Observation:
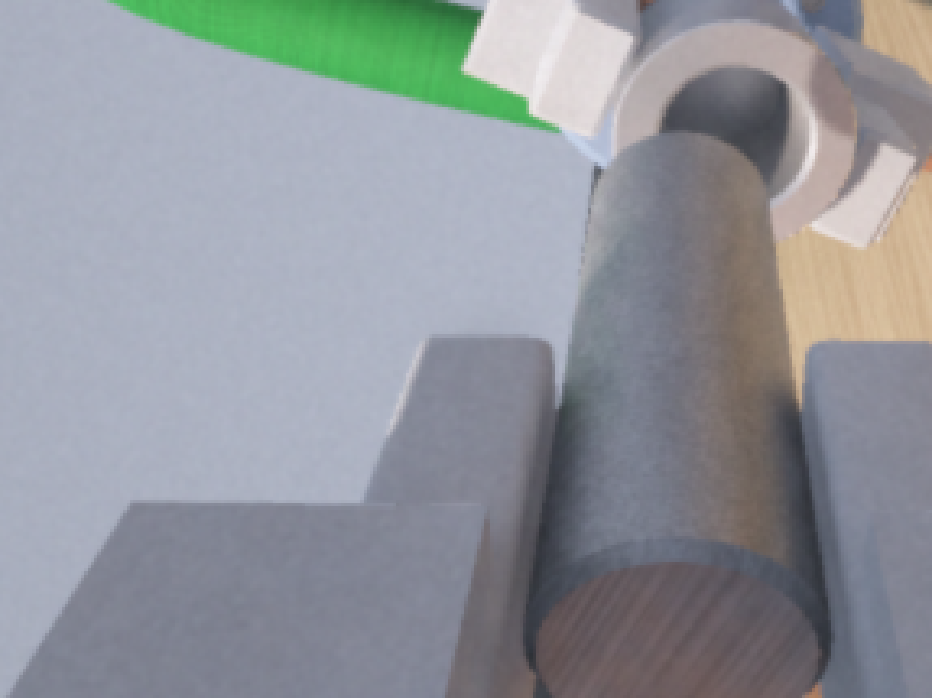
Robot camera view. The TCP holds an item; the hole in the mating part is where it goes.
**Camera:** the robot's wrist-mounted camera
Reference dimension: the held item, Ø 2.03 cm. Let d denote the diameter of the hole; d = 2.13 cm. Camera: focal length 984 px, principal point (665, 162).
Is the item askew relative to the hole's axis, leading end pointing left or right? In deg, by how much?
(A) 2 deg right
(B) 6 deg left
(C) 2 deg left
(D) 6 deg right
D

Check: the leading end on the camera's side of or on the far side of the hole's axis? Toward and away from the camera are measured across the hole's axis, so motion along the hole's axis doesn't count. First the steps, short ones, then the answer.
Leading end at (680, 206), hole at (735, 142)
Gap along the axis ≈ 24.2 mm
Pushed straight in, it lands at (669, 137)
Its miss has a component of 21.3 px towards the camera
Scale that way ≈ 6.78 px/mm
Offset = 21.3 / 6.78 = 3.1 mm
Answer: Camera's side

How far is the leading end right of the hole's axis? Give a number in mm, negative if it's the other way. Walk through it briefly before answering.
Leading end at (680, 206), hole at (735, 142)
Gap along the axis ≈ 24.2 mm
Pushed straight in, it lands at (669, 137)
Its miss has a component of 62.8 px left
Scale that way ≈ 7.23 px/mm
Offset = 62.8 / 7.23 = 8.7 mm
Answer: -8.7

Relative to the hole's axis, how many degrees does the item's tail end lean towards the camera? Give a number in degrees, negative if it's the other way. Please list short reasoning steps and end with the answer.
Leading end at (680, 206)
50 mm back along its center line: (677, 571)
If it were straight, that would be at (727, 497)
The difference has a component of 65.8 px away from the camera
At about 11.63 px/mm, that's 65.8 / 11.63 = 5.7 mm
Its tail end leans asin(5.7 / 50) = 7° that way, so its leading end points towards the camera
Answer: -7
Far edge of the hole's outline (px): (751, 210)
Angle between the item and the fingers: 0 deg
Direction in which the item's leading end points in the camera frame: [0.02, -0.47, 0.88]
